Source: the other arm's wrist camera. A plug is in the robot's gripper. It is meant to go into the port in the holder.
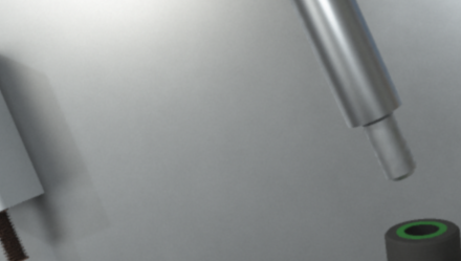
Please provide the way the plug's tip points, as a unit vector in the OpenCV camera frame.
[0.42, 0.90, 0.11]

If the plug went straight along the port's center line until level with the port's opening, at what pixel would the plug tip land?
x=409, y=229

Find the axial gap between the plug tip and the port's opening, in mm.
9.0 mm

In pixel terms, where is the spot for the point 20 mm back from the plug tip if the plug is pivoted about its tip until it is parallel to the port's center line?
x=390, y=52

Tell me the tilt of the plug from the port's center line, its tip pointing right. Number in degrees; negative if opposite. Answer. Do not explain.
18

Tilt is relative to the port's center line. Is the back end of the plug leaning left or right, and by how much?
Left, 18°

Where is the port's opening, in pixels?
x=421, y=230

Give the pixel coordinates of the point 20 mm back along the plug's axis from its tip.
x=352, y=63

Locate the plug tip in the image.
x=403, y=175

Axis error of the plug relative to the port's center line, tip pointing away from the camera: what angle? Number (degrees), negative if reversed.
1

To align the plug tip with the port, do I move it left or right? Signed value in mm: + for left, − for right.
-2.0
